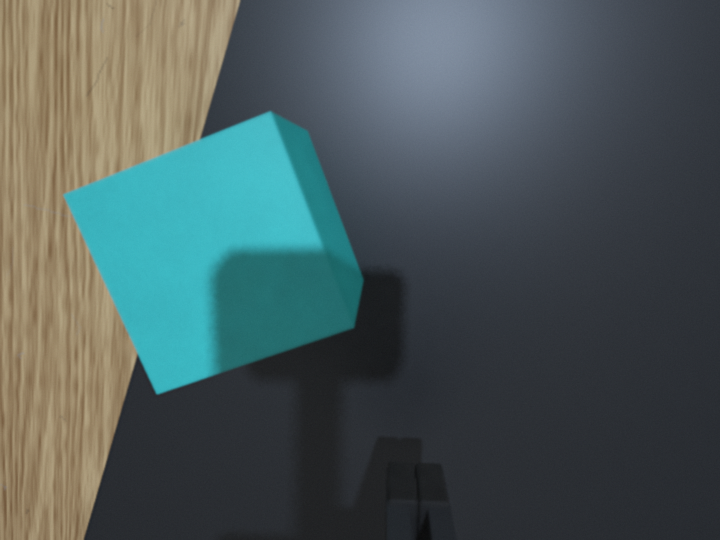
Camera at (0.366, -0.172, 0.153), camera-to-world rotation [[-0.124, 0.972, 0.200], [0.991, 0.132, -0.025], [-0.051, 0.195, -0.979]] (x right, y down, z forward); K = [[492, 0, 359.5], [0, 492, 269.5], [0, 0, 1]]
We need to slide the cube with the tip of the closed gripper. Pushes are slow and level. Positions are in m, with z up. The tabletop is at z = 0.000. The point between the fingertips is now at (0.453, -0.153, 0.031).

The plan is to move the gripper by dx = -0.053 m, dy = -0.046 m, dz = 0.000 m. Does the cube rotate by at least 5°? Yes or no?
No
